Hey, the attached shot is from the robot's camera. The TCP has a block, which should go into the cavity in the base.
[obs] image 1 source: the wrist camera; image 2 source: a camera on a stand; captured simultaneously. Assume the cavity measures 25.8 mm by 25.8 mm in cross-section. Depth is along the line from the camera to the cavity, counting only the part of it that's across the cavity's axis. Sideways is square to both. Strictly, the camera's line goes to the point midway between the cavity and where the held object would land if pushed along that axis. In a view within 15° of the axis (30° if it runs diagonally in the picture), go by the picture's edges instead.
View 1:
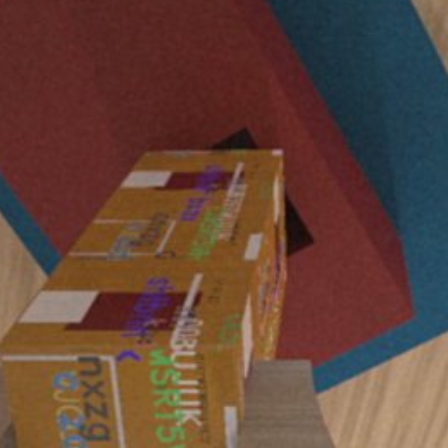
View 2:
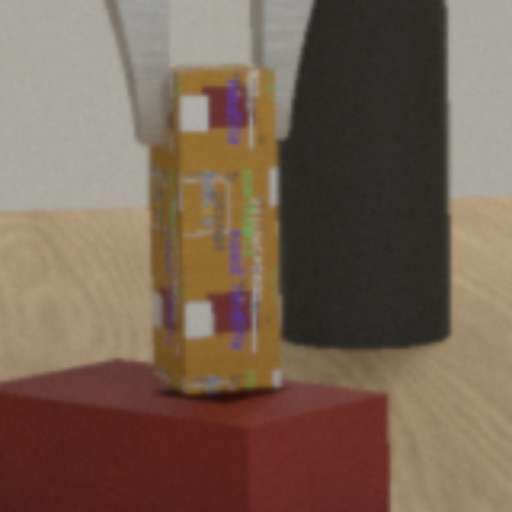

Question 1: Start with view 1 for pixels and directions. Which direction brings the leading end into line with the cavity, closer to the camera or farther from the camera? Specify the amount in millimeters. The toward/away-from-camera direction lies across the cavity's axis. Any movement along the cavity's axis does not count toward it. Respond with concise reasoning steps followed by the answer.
View 1: leading end at (218, 215), cavity at (223, 218)
View 2: leading end at (216, 382), cavity at (220, 391)
Let g be the gap along the axis, d the offset away from view 1's camera, and s the offset to the right in view 1
s ≈ -1.1 mm
In view 1 it looks -0.2 mm out along the axis: 0.34 g + 0.94 d + 0.01 s = -0.2
In view 2 it looks 2.3 mm out along the axis: 0.98 g - 0.18 d - 0.01 s = 2.3
Solving: g = 2.2 mm, d = -1.0 mm
Final answer: 1.0 mm farther
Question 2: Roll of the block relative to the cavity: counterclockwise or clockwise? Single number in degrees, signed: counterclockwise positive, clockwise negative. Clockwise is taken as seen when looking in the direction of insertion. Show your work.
Across its leading end, its midline runs from (154, 215) to (282, 214)
Matched to the cavity, that would run from (165, 244) to (273, 184)
So it's rolled about 29° clockwise
Final answer: -29
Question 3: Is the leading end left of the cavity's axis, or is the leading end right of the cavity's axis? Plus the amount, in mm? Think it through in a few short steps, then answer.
Leading end at (218, 215), cavity at (223, 218)
Gap along the axis ≈ 2.2 mm
Pushed straight in, it lands at (219, 211)
Its miss has a component of 6.0 px left
Scale that way ≈ 5.28 px/mm
Offset = 6.0 / 5.28 = 1.1 mm
Final answer: 1.1 mm left
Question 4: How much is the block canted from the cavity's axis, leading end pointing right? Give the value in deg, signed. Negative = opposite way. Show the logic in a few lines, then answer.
Leading end at (218, 215)
50 mm back along its center line: (173, 331)
If it were straight, that would be at (173, 331)
The difference has a component of 0.0 px right
At about 7.31 px/mm, that's 0.0 / 7.31 = 0.0 mm
Its rear end leans asin(0.0 / 50) = 0° that way
Final answer: 0
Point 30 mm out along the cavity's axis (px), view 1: (201, 278)
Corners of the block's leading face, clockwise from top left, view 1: (149, 153), (280, 151), (284, 273), (160, 274)
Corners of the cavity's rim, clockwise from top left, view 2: (148, 393), (215, 379), (292, 389), (225, 404)
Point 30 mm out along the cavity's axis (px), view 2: (218, 273)
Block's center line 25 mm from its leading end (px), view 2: (214, 284)
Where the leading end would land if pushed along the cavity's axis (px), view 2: (216, 390)
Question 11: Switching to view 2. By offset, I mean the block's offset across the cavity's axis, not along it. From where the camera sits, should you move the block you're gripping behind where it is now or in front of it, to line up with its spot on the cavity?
In front
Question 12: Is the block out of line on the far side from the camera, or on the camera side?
On the far side from the camera, 1.0 mm.
